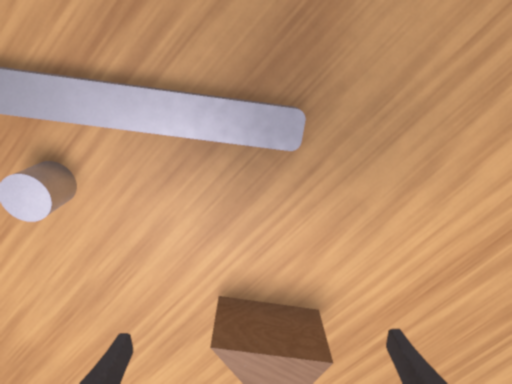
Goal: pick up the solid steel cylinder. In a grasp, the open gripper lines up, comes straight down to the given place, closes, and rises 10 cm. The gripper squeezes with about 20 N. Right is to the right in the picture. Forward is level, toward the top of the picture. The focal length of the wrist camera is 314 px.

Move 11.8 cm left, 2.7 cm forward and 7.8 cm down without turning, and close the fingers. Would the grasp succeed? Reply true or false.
true
